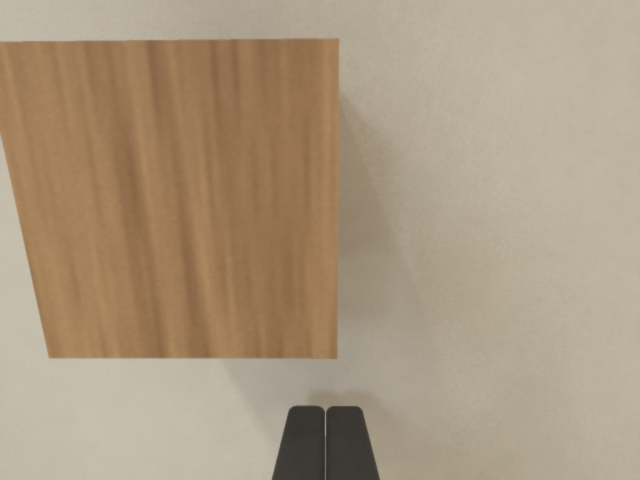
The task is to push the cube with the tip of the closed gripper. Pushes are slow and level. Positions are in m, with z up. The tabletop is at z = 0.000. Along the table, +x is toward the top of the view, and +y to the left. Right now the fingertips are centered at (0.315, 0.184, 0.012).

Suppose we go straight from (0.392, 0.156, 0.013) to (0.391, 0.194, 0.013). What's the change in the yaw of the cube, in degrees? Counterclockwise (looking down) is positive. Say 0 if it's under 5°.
30
